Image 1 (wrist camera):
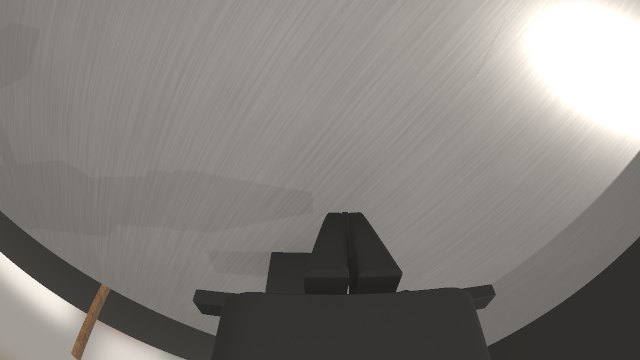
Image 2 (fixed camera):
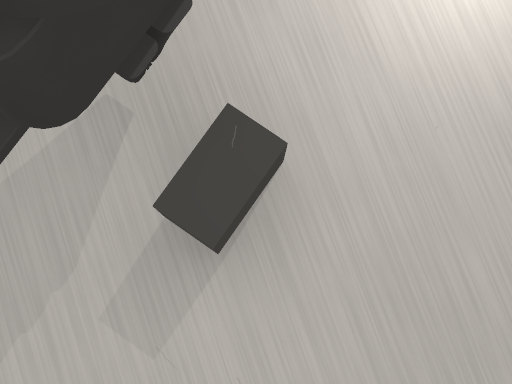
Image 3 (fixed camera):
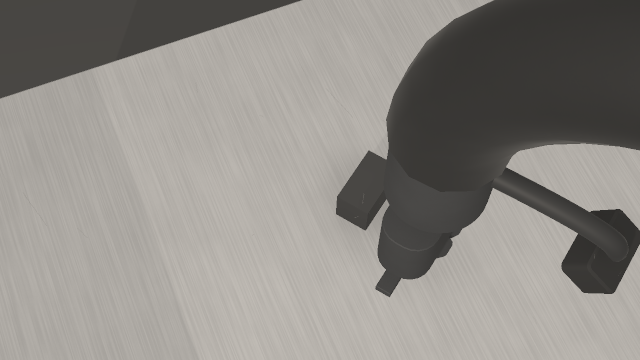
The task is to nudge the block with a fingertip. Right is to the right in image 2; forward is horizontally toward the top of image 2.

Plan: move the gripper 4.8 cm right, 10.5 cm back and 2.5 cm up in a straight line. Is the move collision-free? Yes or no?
No
